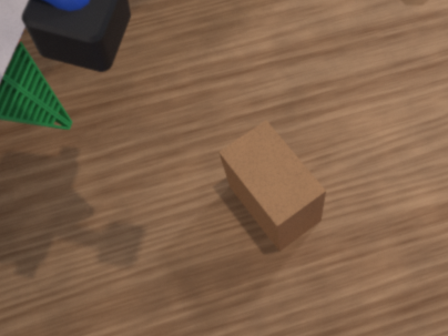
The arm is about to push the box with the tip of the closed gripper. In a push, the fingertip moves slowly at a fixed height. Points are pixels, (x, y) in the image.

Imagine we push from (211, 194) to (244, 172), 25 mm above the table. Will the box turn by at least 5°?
Yes
